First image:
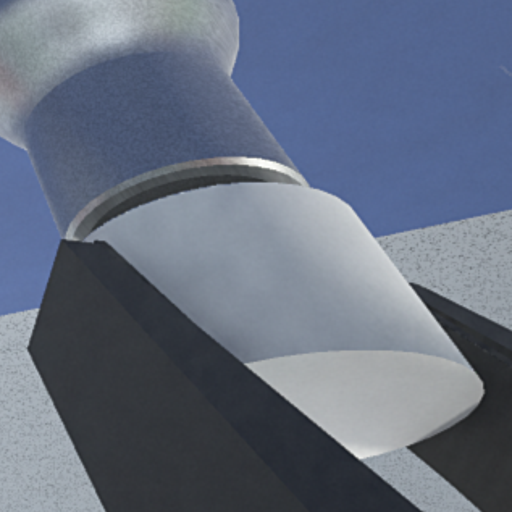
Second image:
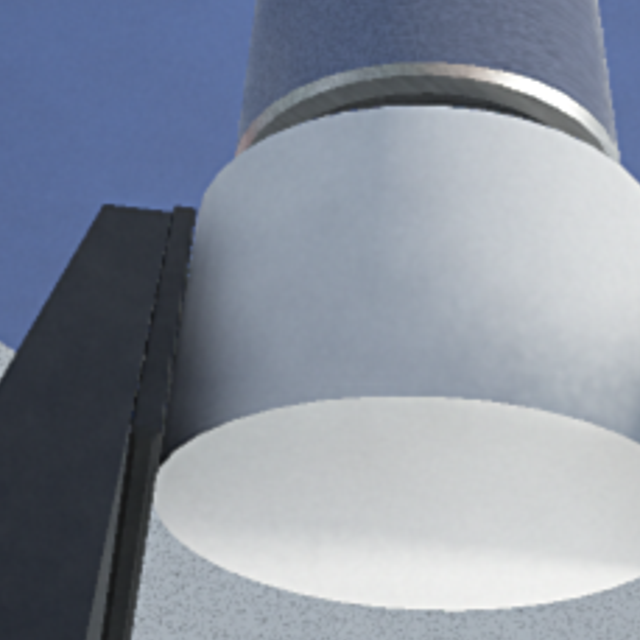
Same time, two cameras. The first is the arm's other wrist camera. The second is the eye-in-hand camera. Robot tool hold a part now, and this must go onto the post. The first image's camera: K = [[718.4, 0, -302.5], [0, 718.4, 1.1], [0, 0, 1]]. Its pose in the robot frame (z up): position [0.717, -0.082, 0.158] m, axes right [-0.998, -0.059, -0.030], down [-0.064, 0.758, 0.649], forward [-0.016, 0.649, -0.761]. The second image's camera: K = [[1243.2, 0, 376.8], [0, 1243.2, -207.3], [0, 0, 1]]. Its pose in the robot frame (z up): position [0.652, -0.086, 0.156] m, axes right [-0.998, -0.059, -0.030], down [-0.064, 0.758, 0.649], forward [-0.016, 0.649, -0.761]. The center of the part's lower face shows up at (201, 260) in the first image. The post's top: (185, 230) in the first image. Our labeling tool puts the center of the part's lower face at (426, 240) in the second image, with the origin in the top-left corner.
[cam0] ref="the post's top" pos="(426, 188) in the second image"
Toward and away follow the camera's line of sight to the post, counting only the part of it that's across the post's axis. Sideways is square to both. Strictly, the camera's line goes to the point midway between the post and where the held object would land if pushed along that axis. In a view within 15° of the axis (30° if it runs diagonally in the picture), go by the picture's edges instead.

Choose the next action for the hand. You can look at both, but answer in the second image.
It's lined up and straight, so push it straight on.
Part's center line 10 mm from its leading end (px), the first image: (241, 333)
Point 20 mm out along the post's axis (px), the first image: (266, 378)
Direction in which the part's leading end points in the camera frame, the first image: [0.04, -0.65, 0.76]
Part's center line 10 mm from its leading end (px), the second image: (424, 367)
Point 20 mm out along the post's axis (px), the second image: (426, 446)
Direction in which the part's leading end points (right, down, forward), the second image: [0.04, -0.65, 0.76]
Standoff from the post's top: 4.6 mm
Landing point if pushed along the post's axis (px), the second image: (426, 188)
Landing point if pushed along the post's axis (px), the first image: (185, 229)
